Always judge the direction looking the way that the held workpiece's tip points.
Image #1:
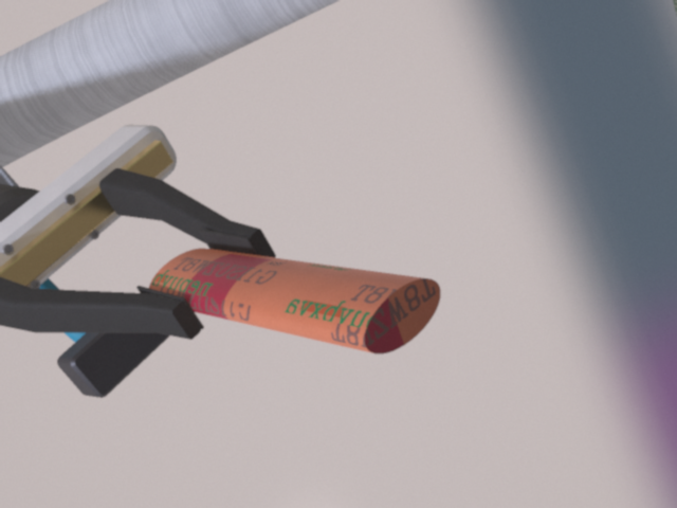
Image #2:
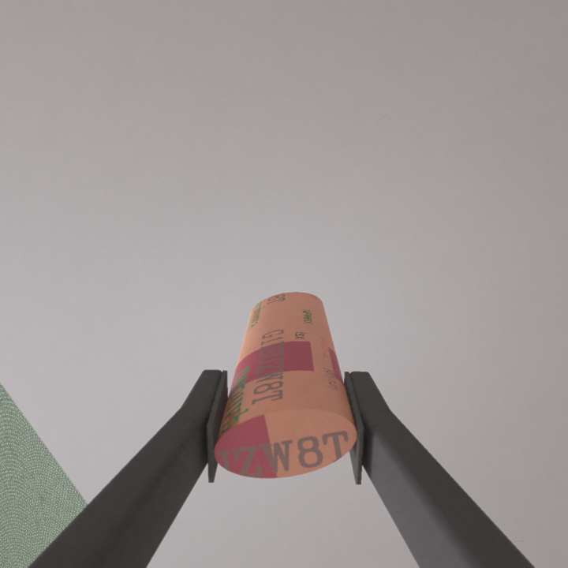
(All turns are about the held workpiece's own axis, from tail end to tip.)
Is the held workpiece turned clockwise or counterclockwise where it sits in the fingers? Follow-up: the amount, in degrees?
Counterclockwise, 11°
